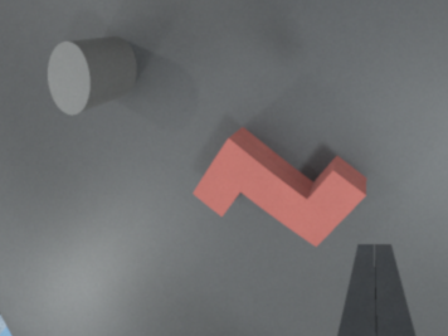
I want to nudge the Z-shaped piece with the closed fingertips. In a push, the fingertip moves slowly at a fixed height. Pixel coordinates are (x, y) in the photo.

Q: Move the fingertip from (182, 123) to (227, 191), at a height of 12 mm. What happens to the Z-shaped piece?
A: It slides, and turns counterclockwise by about 20° (seen from above).
